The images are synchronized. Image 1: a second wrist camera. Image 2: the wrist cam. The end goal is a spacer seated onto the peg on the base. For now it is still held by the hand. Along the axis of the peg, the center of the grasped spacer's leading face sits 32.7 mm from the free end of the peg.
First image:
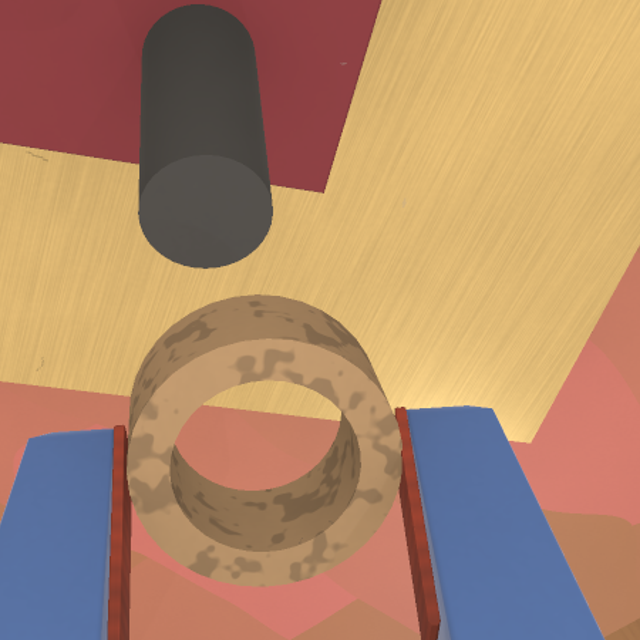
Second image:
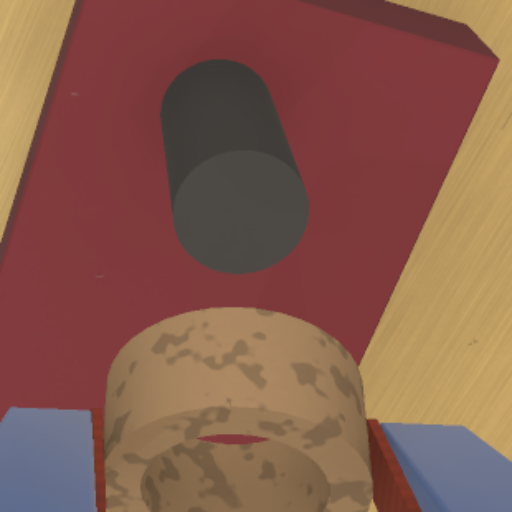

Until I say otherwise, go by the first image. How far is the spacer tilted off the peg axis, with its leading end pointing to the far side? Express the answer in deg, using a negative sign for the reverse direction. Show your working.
If it were straight, the spacer would be seen about 44° from end-on
It's seen about 25° from end-on
Its tail end leans 44 - 25 = 19° to the near side, so its leading end points to the far side
=> 19
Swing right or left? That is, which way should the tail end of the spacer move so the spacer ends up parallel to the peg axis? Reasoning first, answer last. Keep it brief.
Leading end at (255, 413)
10 mm back along its center line: (265, 467)
If it were straight, that would be at (262, 503)
The difference has a component of 4.8 px right
At about 13.02 px/mm, that's 4.8 / 13.02 = 0.4 mm
Its tail end leans asin(0.4 / 10) = 2° that way, so its leading end points left
=> Left
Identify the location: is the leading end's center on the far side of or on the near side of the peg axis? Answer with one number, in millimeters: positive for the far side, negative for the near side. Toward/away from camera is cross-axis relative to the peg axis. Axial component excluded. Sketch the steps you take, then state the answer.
The first image: leading end at (255, 413), peg at (205, 214)
The second image: leading end at (232, 390), peg at (240, 213)
Let g be the gap along the axis, d the offset away from the first image's camera, and s the offset to the right in the first image
s ≈ 3.4 mm
In the first image it looks 16.4 mm out along the axis: 0.57 g + 0.82 d - 0.02 s = 16.4
In the second image it looks 14.3 mm out along the axis: 0.4 g - 0.87 d - 0.28 s = 14.3
Solving: g = 32.6 mm, d = -2.6 mm
=> -2.6
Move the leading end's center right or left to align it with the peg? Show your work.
Leading end at (255, 413), peg at (205, 214)
Gap along the axis ≈ 32.7 mm
Pushed straight on, it lands at (237, 191)
Its miss has a component of 33.0 px right
Scale that way ≈ 9.66 px/mm
Offset = 33.0 / 9.66 = 3.4 mm
=> Left
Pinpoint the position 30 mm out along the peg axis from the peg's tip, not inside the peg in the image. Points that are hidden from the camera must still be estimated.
(215, 415)
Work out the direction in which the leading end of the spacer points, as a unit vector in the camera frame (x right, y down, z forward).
[-0.08, -0.45, 0.89]
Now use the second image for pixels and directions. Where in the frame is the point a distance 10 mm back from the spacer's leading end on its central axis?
(233, 488)
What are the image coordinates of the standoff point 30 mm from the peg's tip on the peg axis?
(273, 350)
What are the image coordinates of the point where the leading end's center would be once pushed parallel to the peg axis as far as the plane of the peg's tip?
(205, 233)
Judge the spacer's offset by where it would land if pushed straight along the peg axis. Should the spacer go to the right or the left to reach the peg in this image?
The right
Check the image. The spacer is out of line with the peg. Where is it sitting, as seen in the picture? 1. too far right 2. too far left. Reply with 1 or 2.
2
